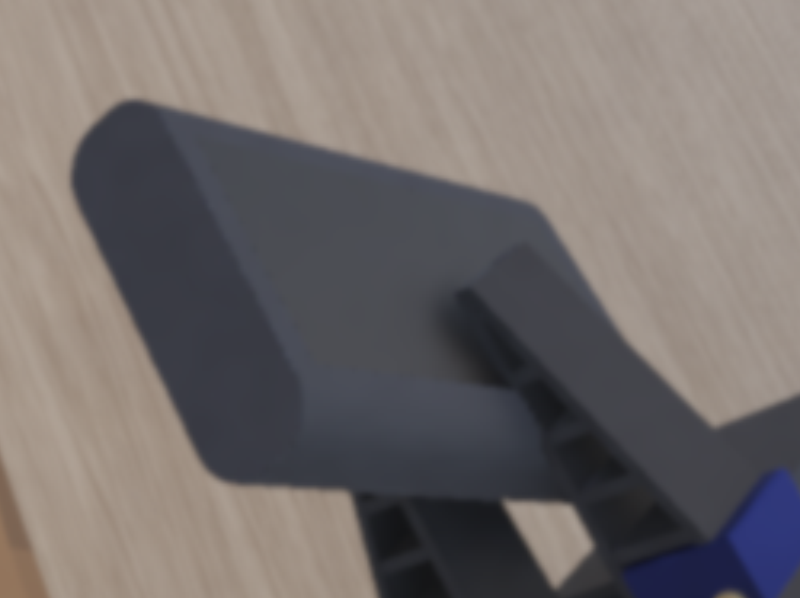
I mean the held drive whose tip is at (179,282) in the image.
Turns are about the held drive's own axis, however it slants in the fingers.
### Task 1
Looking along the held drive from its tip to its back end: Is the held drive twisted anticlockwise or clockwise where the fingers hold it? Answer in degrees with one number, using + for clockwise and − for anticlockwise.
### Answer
-17
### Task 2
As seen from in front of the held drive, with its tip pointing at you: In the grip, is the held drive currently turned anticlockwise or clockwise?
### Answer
anticlockwise
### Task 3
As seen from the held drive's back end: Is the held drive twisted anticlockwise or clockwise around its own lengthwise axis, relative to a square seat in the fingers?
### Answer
clockwise
